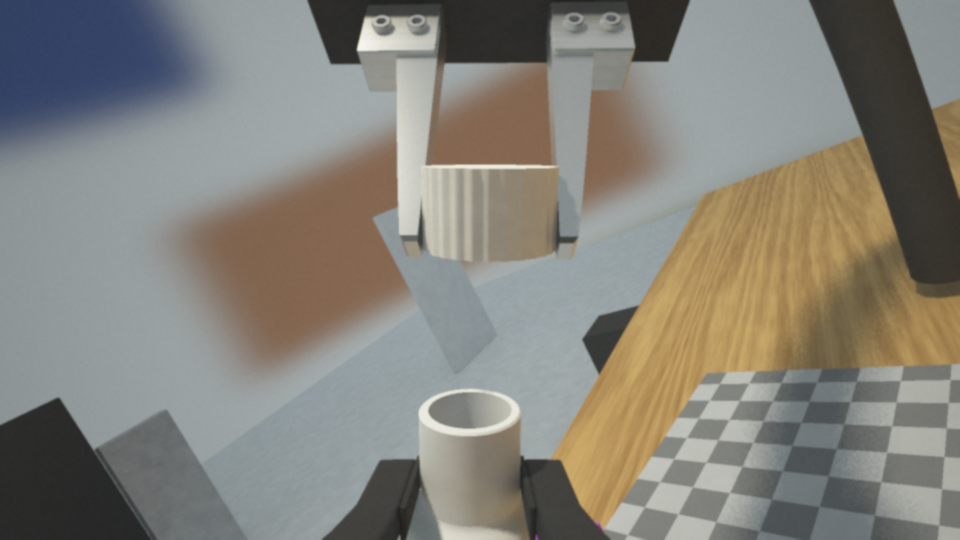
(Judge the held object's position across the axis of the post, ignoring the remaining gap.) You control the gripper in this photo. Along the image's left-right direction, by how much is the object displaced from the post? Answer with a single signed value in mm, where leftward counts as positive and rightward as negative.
-3.5 mm
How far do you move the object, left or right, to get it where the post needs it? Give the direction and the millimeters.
3.5 mm left
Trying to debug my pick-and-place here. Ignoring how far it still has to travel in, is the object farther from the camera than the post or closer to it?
Farther
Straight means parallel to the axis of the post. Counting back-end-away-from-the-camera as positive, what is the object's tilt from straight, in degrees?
-4 degrees
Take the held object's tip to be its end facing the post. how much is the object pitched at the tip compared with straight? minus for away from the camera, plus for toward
-4°
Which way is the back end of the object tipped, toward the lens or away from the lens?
Toward the lens
